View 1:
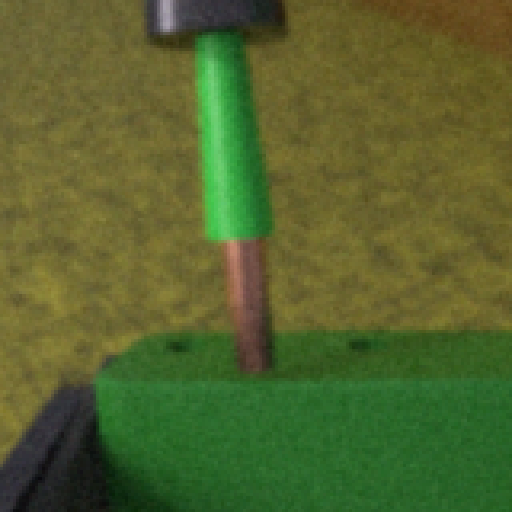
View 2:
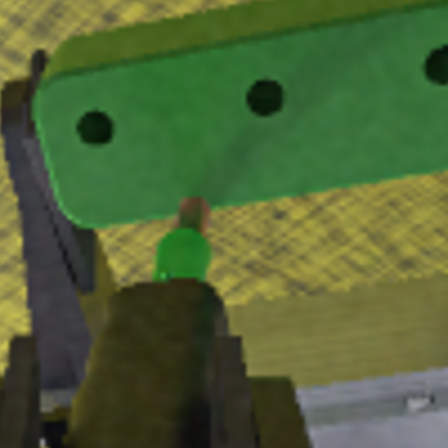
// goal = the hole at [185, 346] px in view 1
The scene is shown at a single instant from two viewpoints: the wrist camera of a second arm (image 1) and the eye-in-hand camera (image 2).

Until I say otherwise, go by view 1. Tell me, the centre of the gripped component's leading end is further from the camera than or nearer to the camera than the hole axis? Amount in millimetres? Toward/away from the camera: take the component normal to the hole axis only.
15 mm nearer
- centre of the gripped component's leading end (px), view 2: [194, 210]
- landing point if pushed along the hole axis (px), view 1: [257, 379]
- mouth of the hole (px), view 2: [95, 128]
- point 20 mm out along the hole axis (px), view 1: [173, 177]
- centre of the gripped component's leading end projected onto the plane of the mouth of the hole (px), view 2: [194, 206]
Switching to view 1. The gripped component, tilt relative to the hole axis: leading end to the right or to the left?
right
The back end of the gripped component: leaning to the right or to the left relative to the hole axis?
left
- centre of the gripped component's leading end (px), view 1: [256, 367]
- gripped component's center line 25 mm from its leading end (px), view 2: [174, 296]
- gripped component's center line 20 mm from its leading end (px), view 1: [234, 171]
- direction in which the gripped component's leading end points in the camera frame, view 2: [0.14, -0.47, 0.87]
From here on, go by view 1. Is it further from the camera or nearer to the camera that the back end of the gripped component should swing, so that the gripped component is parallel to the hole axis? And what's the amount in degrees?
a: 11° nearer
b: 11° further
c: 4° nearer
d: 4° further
c
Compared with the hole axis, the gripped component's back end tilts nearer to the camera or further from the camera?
further
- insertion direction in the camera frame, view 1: [0.01, 0.96, 0.27]
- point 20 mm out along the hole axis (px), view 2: [79, 192]
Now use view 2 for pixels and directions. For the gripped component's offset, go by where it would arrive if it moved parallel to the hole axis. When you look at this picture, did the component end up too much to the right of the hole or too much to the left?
right
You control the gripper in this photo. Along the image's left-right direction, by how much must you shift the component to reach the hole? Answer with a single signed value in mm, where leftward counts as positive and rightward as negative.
+14 mm
